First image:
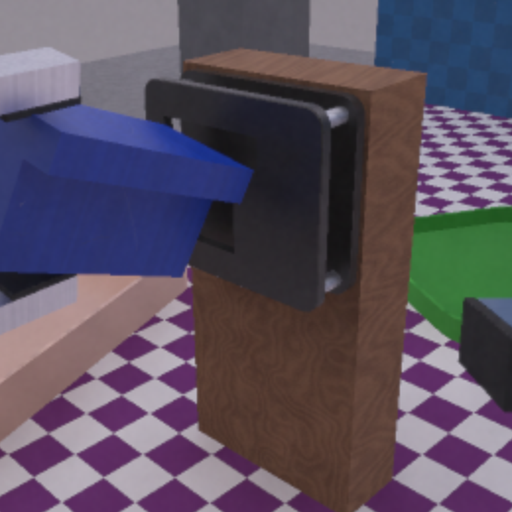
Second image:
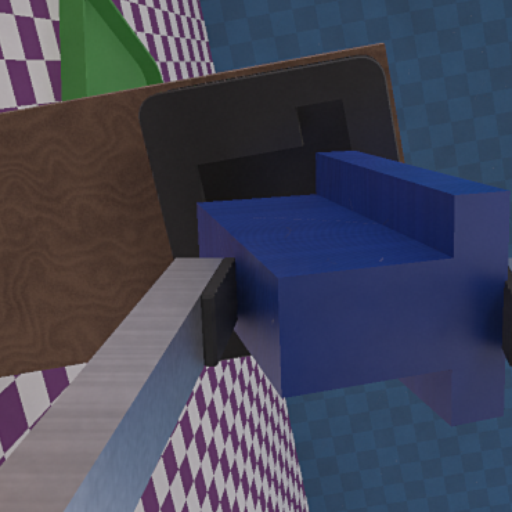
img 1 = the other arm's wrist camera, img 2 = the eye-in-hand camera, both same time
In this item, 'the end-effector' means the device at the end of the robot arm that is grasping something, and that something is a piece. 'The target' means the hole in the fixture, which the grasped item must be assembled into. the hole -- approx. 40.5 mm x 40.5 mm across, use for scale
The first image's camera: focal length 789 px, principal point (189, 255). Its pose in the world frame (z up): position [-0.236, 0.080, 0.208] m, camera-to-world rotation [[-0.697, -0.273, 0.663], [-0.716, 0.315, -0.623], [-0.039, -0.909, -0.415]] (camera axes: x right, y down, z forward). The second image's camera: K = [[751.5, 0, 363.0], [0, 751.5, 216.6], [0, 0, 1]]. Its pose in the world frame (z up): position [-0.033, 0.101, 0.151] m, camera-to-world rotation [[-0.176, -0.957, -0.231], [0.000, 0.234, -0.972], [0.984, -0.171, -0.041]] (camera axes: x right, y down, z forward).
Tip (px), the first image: (184, 206)
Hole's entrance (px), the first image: (209, 187)
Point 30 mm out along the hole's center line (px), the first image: (138, 214)
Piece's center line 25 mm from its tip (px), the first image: (123, 198)
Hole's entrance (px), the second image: (279, 190)
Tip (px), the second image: (280, 235)
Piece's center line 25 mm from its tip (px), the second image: (313, 259)
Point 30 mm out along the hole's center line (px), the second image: (264, 217)
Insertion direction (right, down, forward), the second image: [0.00, -0.23, 0.97]
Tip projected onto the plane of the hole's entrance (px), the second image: (287, 217)
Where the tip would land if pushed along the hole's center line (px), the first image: (226, 190)

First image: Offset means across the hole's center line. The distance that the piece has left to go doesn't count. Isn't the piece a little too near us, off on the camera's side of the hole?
Yes

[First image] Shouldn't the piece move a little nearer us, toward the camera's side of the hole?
No

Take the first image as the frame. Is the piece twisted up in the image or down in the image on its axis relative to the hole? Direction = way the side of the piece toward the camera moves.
Down

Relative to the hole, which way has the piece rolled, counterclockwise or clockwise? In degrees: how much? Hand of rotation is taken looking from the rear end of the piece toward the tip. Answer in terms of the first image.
10.2° clockwise

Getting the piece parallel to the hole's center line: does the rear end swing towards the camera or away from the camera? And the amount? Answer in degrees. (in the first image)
11.6° away

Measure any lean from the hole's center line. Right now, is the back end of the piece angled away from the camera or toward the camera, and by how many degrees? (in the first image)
Toward the camera, 11.6 degrees

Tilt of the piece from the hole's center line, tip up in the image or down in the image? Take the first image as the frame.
Down

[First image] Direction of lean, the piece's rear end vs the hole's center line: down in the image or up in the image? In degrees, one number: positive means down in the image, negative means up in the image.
-18.8

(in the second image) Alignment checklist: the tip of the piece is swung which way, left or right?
left
